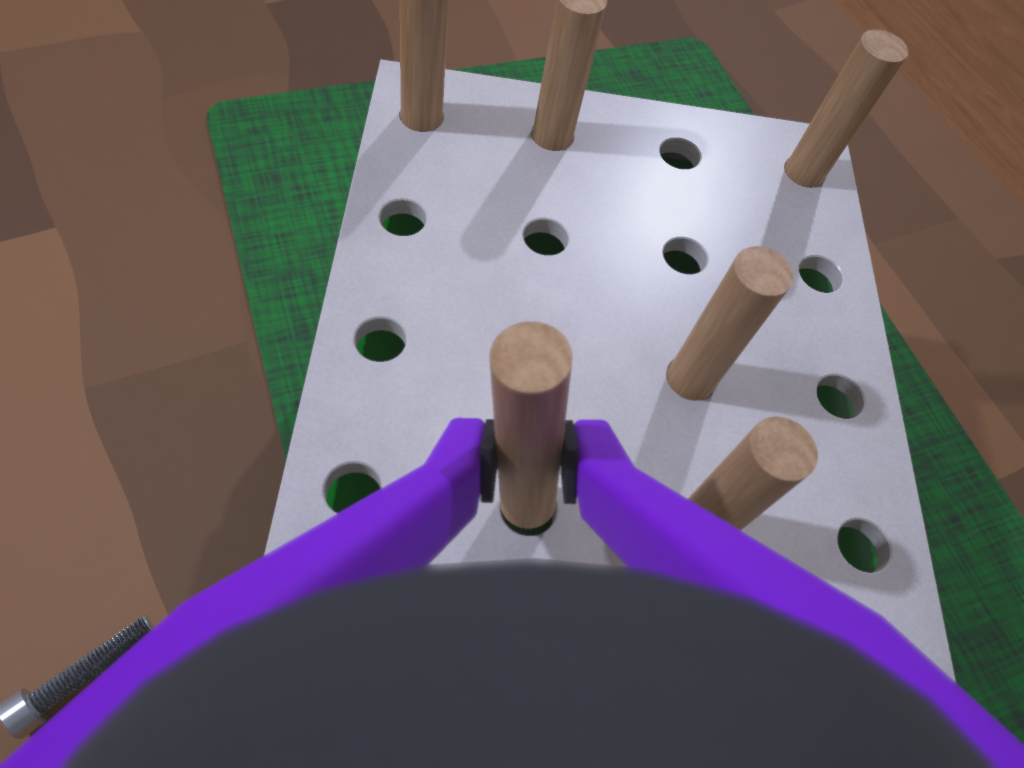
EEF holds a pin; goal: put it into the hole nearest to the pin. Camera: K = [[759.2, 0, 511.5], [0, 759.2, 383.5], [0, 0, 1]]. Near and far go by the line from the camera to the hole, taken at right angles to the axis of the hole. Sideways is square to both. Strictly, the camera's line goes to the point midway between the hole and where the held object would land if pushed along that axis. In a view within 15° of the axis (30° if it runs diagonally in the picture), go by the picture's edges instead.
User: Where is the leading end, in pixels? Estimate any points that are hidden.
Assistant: [528, 501]
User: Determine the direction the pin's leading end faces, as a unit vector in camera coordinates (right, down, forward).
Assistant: [0.01, 0.48, 0.88]
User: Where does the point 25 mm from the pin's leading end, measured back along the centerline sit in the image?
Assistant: [529, 452]
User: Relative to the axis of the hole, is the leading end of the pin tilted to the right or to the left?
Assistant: right
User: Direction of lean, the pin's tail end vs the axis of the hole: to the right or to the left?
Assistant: left
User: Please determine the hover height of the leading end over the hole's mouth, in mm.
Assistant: 3.0
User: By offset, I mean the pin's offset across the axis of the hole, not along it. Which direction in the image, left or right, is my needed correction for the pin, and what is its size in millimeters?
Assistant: Right, 0.7 mm
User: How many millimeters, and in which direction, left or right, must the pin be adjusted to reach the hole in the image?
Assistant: 0.7 mm, right
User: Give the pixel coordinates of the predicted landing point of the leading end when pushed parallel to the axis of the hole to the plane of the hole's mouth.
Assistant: [526, 506]
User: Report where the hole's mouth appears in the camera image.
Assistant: [528, 508]
